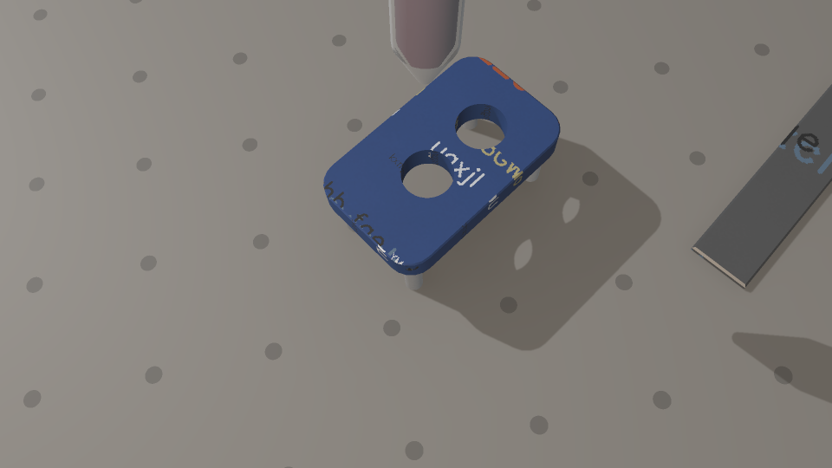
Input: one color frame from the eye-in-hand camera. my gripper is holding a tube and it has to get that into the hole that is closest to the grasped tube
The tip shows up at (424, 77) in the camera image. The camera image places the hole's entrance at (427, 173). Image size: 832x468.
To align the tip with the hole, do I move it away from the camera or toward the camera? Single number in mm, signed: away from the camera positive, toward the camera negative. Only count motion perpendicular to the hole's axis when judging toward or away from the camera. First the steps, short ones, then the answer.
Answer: Tip at (424, 77), hole at (427, 173)
Gap along the axis ≈ 41.0 mm
Pushed straight in, it lands at (428, 170)
Its miss has a component of 2.8 px away from the camera
Scale that way ≈ 3.45 px/mm
Offset = 2.8 / 3.45 = 0.8 mm
Final answer: -0.8
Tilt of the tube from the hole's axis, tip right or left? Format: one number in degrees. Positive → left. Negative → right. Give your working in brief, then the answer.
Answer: Tip at (424, 77)
20 mm back along its center line: (426, 10)
If it were straight, that would be at (422, 11)
The difference has a component of 4.5 px right
At about 5.65 px/mm, that's 4.5 / 5.65 = 0.8 mm
Its upper end leans asin(0.8 / 20) = 2° that way, so its tip points left
Final answer: 2
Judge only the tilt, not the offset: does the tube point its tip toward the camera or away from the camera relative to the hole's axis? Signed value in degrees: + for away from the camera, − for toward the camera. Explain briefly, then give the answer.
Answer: Tip at (424, 77)
20 mm back along its center line: (426, 10)
If it were straight, that would be at (422, 11)
The difference has a component of 1.0 px away from the camera
At about 4.54 px/mm, that's 1.0 / 4.54 = 0.2 mm
Its upper end leans asin(0.2 / 20) = 1° that way, so its tip points toward the camera
Final answer: -1
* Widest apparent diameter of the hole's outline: 54 px
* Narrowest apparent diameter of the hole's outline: 48 px
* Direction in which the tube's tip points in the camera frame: [0.00, 0.39, 0.92]
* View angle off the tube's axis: 36°
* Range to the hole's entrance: 17.9 cm
